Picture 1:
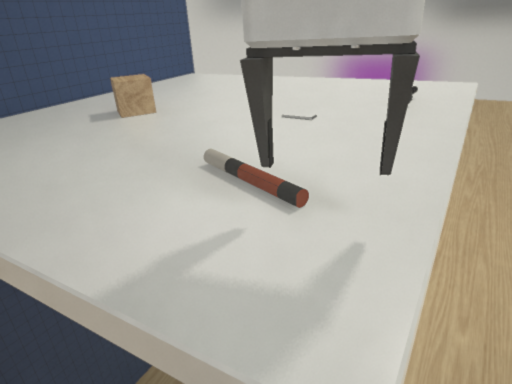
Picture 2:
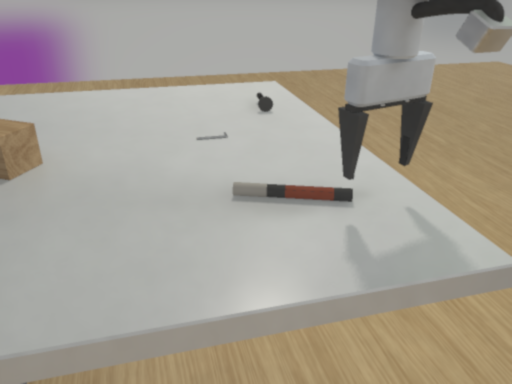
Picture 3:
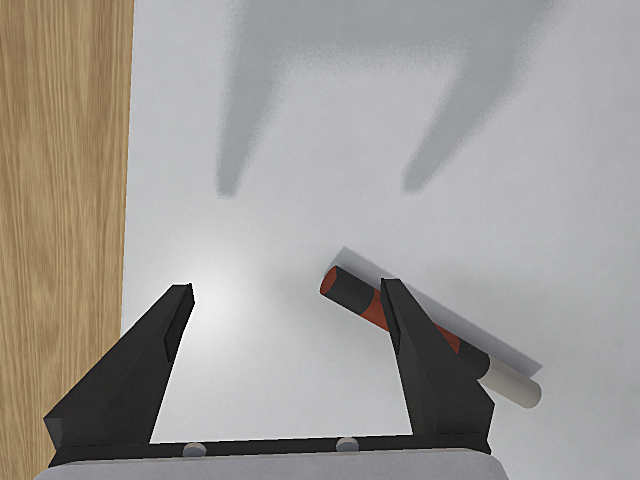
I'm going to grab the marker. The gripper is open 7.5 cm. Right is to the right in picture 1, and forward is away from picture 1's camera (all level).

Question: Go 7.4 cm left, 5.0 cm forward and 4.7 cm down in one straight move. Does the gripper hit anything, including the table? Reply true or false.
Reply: true
